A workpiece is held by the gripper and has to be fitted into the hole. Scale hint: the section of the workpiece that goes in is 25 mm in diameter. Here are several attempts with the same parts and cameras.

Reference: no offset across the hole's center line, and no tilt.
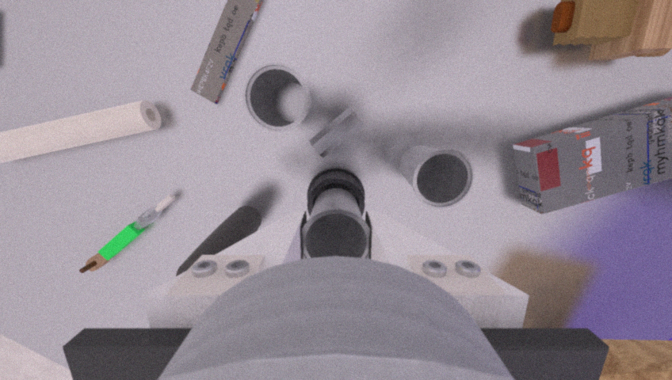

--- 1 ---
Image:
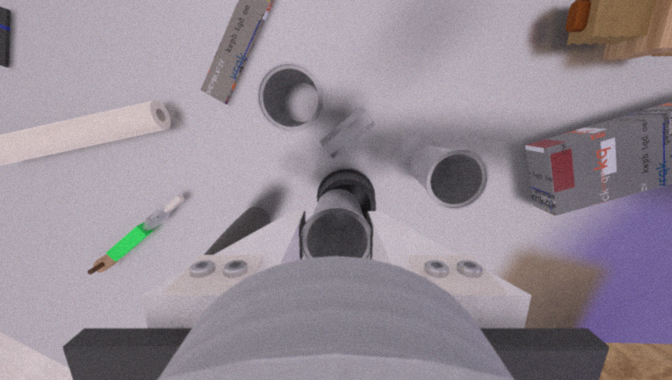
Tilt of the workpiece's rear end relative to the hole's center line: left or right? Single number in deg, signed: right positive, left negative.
-1
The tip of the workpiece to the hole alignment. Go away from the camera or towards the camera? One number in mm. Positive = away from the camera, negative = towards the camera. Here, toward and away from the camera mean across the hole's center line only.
0
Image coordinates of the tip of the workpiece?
(338, 210)

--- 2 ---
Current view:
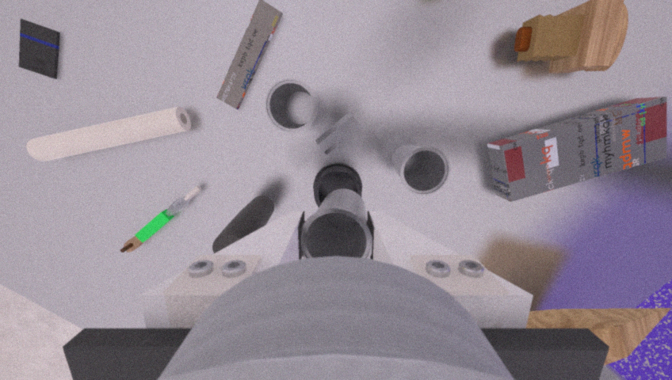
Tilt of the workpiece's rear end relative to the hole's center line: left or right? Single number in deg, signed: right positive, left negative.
-6
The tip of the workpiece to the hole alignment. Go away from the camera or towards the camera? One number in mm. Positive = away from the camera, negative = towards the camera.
2
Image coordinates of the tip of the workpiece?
(343, 210)

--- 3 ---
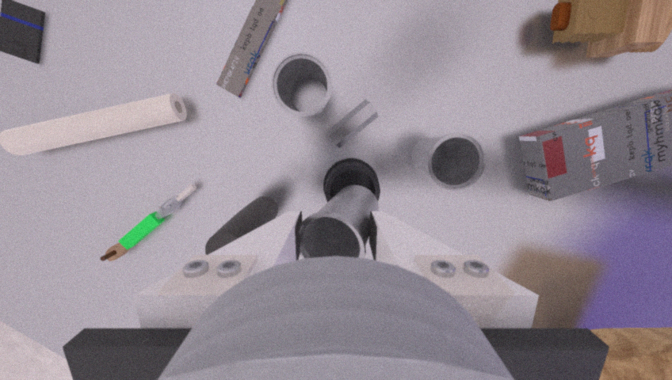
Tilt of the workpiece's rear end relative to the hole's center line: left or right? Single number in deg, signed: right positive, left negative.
-20
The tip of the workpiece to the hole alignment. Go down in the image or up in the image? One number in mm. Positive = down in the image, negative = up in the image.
-5
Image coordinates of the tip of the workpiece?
(356, 206)

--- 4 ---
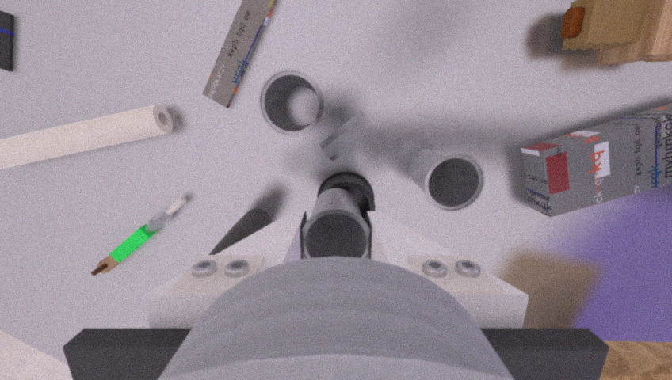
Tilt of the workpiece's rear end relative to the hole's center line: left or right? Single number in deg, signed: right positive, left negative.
0
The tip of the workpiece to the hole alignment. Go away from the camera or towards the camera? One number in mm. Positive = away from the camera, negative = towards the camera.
3
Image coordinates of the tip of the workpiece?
(335, 209)
